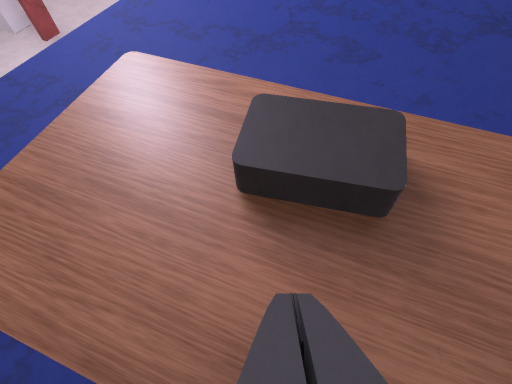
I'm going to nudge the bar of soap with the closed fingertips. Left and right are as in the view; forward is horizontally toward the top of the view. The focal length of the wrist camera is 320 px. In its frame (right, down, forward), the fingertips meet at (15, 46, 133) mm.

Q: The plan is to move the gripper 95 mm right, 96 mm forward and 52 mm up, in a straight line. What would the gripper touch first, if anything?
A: Nothing
